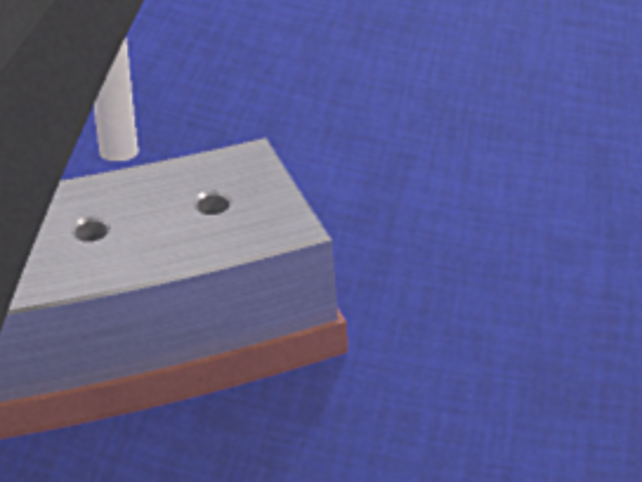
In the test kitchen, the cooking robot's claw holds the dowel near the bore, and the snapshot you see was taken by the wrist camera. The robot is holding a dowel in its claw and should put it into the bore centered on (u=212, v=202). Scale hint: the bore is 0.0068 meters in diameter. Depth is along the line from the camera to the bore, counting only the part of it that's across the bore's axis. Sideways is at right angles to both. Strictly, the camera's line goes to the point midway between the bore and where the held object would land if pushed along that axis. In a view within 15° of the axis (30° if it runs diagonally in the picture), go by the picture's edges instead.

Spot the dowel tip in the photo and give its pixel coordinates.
(118, 151)
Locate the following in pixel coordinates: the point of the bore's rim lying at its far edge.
(210, 192)
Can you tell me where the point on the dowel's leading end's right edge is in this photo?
(137, 150)
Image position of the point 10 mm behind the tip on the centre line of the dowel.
(112, 98)
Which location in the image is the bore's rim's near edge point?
(214, 212)
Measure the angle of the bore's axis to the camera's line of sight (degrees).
51.3
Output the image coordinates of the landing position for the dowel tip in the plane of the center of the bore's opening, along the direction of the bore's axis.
(146, 281)
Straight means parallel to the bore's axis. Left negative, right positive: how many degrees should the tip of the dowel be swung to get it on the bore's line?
2.9°
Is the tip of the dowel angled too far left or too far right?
Too far left
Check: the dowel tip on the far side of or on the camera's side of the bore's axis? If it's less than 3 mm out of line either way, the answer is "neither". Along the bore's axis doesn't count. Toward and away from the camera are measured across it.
Camera's side
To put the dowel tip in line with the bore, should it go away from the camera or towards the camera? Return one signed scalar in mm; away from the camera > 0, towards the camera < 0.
21
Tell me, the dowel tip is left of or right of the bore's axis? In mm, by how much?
15 mm left
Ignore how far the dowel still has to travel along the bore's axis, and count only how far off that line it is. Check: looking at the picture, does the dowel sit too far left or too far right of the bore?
Too far left
